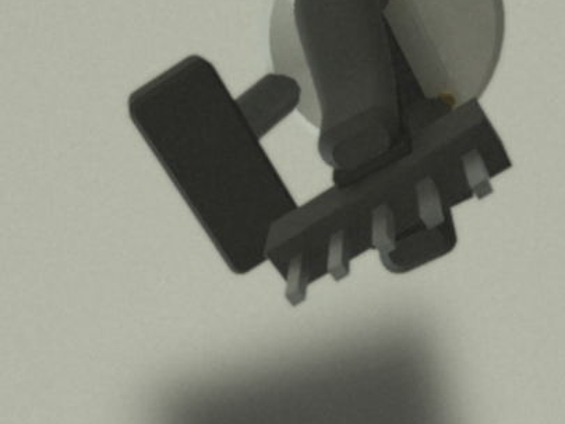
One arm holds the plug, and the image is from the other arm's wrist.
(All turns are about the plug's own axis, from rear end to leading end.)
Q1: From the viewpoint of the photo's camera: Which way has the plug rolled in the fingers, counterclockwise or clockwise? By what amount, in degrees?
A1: counterclockwise, 5 degrees
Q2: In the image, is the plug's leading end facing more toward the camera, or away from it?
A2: toward
